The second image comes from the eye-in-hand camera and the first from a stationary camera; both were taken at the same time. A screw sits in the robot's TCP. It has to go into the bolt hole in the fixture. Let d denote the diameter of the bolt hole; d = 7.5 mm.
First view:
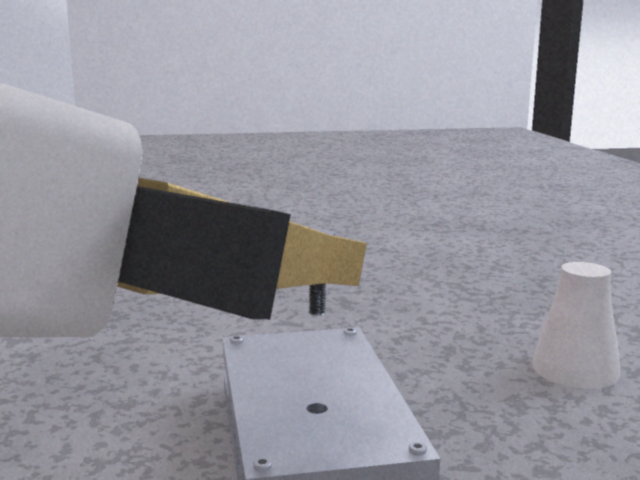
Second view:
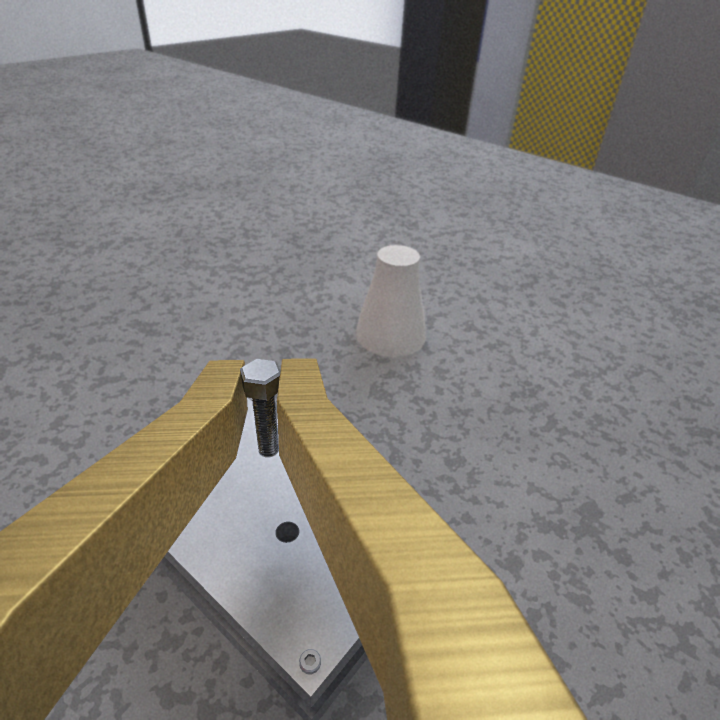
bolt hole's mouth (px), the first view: (317, 408)
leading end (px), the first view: (316, 313)
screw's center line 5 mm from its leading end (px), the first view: (317, 299)
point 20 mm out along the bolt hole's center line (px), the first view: (317, 355)
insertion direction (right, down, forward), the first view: [-0.01, 0.96, 0.27]
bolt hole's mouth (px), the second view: (287, 531)
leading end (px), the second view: (268, 450)
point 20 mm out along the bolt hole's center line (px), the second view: (284, 492)
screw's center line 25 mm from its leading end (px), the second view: (261, 380)
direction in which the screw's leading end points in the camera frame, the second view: [-0.03, 0.80, 0.60]
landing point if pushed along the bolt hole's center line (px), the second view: (275, 518)
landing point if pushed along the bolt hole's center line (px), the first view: (316, 399)
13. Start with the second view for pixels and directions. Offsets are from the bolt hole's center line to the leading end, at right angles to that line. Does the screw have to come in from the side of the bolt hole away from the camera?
Yes
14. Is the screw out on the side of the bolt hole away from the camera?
Yes
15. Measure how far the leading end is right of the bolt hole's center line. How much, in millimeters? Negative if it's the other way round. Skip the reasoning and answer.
-3.2
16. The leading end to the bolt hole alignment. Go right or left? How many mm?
right, 3.2 mm
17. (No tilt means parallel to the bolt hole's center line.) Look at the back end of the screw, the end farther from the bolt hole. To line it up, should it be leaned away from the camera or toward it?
Toward it
